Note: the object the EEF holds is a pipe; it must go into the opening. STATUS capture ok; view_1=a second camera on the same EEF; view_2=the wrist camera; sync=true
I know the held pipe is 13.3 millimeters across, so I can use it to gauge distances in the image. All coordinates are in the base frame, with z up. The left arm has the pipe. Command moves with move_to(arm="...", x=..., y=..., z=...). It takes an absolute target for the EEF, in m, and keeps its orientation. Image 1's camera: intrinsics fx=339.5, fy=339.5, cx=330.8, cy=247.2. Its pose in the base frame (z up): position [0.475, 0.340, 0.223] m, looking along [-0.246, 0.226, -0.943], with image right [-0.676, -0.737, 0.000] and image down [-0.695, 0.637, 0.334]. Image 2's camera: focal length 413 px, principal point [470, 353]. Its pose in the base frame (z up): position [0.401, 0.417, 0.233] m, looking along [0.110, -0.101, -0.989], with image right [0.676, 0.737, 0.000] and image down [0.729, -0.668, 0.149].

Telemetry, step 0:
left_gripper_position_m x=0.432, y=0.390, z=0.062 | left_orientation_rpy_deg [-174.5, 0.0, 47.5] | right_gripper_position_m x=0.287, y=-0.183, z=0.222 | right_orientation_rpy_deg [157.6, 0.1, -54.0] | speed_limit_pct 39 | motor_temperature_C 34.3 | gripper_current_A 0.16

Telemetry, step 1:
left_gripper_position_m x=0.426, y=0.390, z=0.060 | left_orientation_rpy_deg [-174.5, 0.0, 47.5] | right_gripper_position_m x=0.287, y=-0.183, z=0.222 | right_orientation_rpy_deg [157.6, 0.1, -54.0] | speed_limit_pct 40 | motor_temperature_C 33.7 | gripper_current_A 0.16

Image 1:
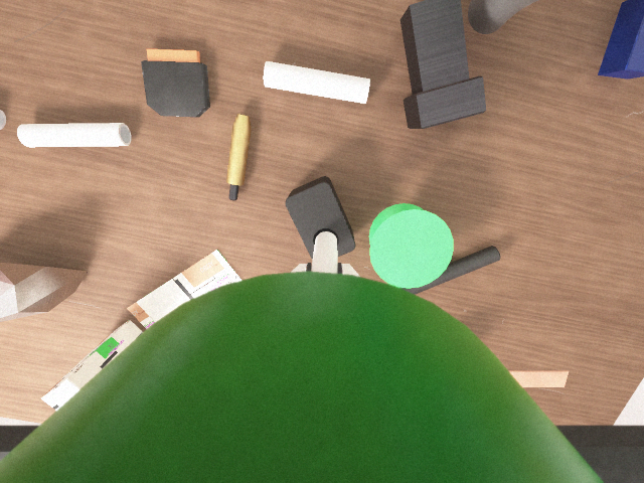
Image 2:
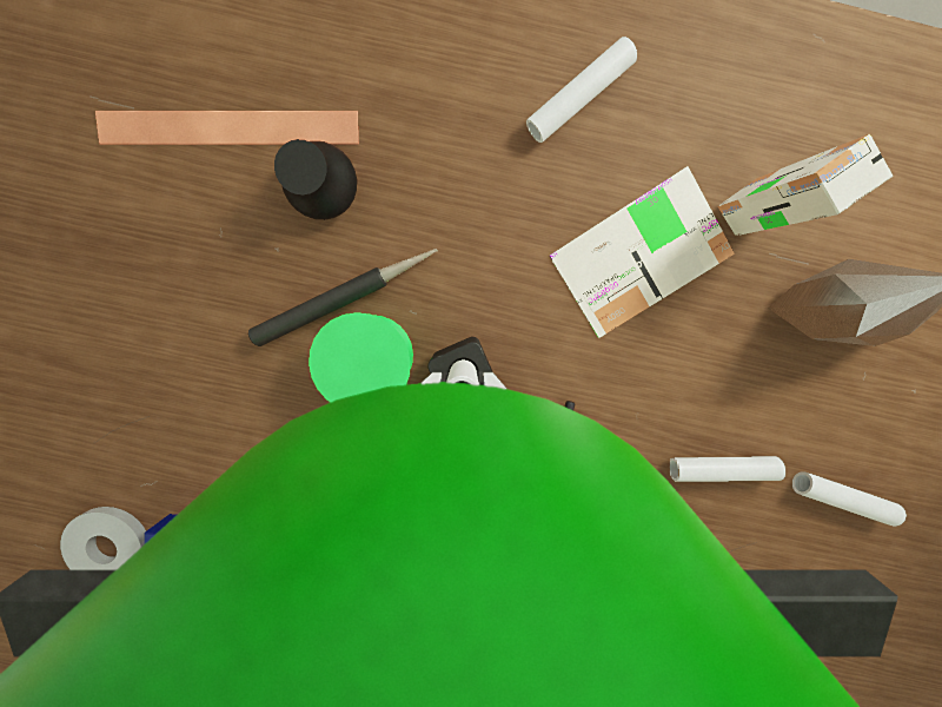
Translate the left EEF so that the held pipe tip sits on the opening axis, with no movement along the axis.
move_to(arm="left", x=0.426, y=0.390, z=0.060)

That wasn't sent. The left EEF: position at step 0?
x=0.432, y=0.390, z=0.062

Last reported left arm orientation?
[-174.5, 0.0, 47.5]

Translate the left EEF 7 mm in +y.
move_to(arm="left", x=0.426, y=0.397, z=0.060)
